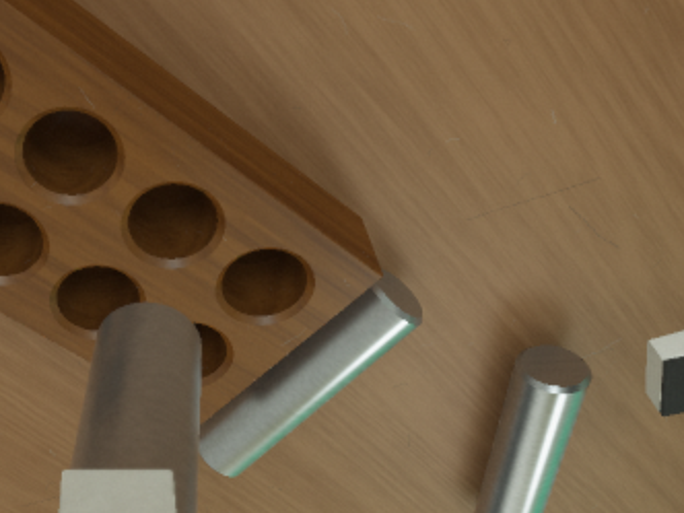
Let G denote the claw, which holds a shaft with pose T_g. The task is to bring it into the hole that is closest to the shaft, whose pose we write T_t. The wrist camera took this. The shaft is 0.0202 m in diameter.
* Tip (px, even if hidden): (148, 341)
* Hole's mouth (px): (172, 226)
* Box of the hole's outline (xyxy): [127, 187, 218, 263]
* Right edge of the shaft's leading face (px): (194, 341)
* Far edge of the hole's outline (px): (174, 263)
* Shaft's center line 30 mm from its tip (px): (136, 452)
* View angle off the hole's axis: 34°
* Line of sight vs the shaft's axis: 37°
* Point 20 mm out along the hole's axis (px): (176, 279)
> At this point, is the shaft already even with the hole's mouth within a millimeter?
No
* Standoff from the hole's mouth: 41.3 mm
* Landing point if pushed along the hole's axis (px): (146, 221)
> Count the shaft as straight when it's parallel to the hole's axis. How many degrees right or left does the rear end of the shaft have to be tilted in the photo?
4° right.
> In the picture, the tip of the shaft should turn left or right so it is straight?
left
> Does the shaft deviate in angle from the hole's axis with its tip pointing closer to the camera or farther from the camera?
Farther
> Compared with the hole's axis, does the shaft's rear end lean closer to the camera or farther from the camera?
Closer
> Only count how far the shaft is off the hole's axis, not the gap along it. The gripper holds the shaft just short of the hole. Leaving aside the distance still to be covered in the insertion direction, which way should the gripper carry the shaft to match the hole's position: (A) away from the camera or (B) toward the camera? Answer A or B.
A
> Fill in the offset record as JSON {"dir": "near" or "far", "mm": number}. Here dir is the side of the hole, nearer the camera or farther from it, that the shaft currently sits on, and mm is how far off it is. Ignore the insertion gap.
{"dir": "near", "mm": 1.8}
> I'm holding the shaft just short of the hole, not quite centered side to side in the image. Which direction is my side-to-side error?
Leftward.
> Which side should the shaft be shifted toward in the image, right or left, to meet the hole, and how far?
Right, 6.1 mm
